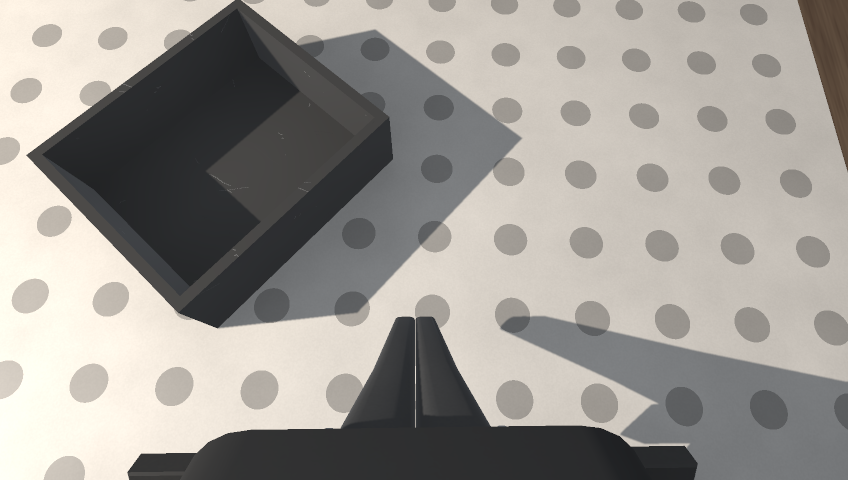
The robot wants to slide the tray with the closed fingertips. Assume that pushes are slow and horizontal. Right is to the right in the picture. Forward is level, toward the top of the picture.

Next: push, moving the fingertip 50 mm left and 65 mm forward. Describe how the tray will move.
It slides, and turns counterclockwise by about 10° (seen from above).
